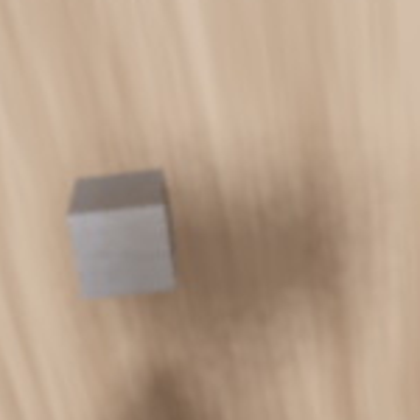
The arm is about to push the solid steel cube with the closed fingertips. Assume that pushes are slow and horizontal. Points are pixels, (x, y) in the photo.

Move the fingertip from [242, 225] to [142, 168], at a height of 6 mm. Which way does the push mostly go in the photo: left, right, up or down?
left

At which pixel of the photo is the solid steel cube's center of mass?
[124, 232]

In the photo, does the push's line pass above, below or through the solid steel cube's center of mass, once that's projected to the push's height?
Above it

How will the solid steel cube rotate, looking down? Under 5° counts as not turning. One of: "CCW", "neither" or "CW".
CCW
